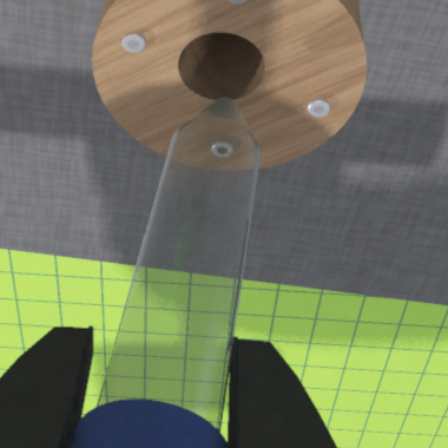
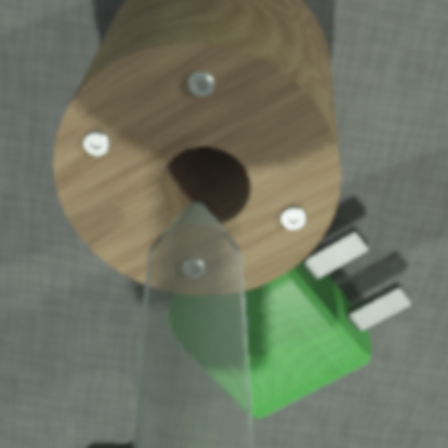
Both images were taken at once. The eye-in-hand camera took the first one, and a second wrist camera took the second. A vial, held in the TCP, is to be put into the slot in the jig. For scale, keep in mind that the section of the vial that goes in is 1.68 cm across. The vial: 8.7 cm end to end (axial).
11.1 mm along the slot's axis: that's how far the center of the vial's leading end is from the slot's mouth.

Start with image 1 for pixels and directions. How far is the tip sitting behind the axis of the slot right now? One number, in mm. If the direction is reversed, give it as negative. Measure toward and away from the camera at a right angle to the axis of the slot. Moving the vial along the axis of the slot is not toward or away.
1
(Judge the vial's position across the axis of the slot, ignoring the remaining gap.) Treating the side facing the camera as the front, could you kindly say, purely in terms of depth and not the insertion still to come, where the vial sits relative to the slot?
Behind it
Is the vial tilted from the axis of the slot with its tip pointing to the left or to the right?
Right
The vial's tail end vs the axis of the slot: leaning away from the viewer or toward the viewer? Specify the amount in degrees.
5° toward
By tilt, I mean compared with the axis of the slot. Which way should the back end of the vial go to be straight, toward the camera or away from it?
Away from the camera, by 5°.
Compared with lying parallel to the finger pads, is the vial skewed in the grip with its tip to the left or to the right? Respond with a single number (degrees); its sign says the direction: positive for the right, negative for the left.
5
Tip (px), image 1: (225, 105)
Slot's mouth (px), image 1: (221, 67)
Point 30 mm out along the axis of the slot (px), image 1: (215, 170)
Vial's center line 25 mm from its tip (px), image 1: (207, 187)
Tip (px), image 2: (195, 211)
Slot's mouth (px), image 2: (206, 186)
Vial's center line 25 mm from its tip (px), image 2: (194, 299)
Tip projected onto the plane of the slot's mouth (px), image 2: (200, 183)
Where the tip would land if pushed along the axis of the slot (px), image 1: (227, 70)
